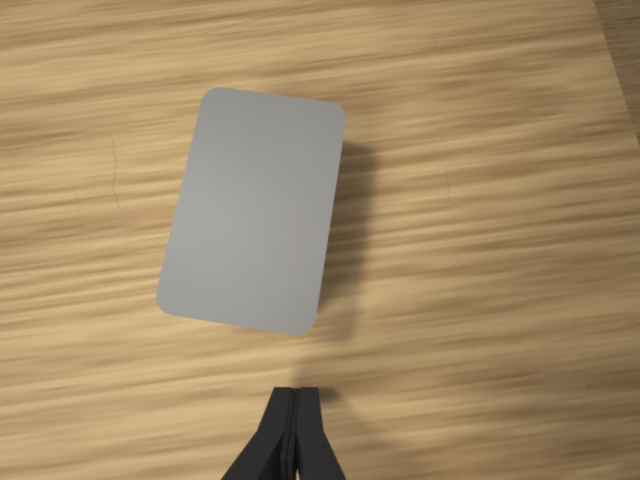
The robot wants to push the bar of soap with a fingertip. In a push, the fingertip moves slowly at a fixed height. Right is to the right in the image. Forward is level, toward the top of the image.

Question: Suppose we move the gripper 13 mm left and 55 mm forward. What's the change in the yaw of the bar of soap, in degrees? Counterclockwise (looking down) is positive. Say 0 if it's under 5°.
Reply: 0

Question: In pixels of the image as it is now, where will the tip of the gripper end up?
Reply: [265, 258]

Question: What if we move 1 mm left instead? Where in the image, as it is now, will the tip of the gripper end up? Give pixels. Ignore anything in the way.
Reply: [293, 404]

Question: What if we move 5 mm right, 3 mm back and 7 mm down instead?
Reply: [309, 404]
